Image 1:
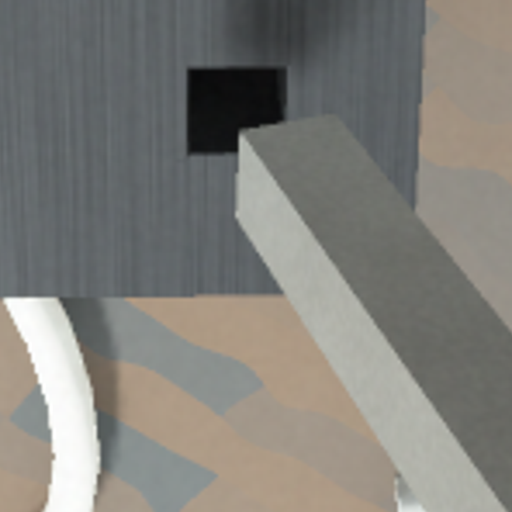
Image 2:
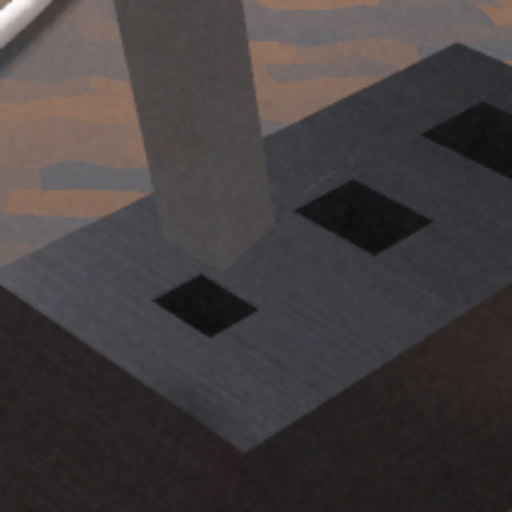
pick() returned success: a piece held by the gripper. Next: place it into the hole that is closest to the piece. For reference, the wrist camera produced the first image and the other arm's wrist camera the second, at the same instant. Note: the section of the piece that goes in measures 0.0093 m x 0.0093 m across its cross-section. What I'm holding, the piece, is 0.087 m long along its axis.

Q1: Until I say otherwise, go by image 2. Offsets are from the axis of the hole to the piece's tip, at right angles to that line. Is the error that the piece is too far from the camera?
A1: No
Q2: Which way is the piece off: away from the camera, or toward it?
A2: toward
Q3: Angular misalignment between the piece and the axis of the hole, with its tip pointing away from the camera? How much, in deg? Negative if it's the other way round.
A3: 15
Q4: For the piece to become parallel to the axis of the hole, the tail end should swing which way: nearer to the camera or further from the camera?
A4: further
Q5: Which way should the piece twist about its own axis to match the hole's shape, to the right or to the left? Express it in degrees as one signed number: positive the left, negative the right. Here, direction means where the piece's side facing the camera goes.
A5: -1
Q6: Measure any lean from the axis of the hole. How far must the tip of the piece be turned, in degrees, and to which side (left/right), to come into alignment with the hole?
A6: 14 degrees, left
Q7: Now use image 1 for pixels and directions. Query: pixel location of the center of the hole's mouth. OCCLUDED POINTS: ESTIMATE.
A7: (237,111)
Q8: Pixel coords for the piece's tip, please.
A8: (283,162)
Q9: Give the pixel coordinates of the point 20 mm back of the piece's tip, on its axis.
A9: (379,296)
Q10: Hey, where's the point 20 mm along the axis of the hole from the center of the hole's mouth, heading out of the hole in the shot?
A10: (245,224)
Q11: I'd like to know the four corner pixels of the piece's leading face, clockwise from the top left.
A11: (243,131), (326,116), (321,191), (239,207)
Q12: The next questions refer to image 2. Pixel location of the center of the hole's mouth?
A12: (205,304)
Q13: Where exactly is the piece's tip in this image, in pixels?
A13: (219,235)
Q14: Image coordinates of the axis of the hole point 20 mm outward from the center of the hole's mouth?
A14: (231,173)
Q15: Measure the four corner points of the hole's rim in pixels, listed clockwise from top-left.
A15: (152,299), (201,272), (259,308), (210,337)
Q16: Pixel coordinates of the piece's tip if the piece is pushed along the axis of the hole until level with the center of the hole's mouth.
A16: (201,324)
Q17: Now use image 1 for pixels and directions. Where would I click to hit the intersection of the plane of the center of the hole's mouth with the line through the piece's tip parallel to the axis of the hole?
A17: (274,89)
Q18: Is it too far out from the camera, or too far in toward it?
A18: Too far in toward the camera, 2.2 mm.
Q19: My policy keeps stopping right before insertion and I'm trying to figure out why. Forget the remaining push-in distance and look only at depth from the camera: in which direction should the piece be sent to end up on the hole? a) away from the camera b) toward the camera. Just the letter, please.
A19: a
